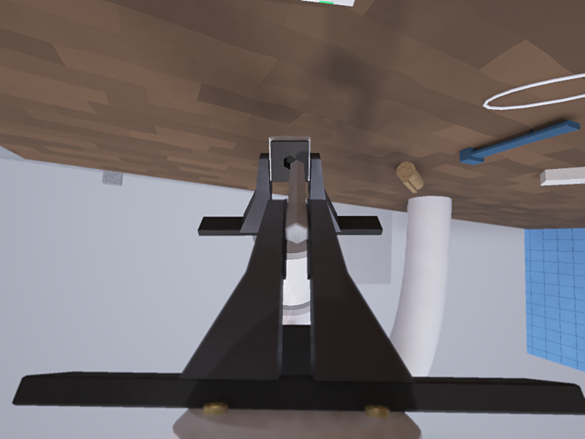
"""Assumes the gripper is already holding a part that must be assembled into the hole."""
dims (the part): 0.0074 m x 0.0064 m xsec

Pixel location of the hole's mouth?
[289, 162]

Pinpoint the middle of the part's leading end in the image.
[297, 166]

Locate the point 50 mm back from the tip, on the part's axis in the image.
[297, 216]

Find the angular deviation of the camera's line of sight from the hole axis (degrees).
9°

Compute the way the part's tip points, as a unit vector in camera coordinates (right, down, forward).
[0.02, -0.50, 0.87]

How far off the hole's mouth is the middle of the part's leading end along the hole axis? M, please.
Can't tell exactly from nearly end-on: probably 0.0070 to 0.0230 m. A side view would help.

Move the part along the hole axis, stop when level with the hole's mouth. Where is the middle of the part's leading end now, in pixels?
[296, 161]

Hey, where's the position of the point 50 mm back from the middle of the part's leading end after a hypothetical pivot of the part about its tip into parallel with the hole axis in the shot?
[300, 195]

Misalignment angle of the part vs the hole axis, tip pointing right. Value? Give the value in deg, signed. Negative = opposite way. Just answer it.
1

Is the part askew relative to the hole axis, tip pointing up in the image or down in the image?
Up

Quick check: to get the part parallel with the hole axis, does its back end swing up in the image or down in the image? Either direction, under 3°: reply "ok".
Up
